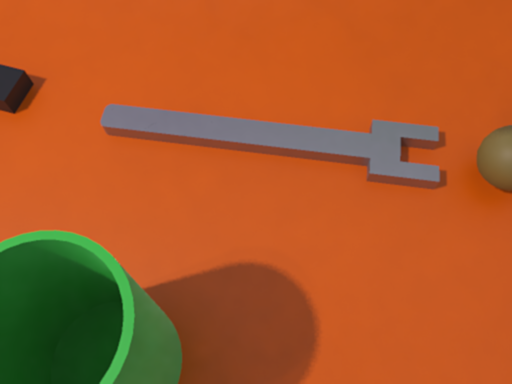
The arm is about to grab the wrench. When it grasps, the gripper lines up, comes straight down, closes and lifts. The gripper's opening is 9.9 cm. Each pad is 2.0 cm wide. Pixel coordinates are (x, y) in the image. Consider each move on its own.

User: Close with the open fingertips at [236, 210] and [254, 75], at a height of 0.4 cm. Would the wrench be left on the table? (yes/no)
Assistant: no

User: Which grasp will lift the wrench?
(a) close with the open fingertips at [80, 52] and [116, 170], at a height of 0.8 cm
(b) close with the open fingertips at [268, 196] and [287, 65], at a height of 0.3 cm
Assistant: (b)

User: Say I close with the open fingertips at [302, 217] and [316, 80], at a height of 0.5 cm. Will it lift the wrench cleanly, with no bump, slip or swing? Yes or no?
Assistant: Yes
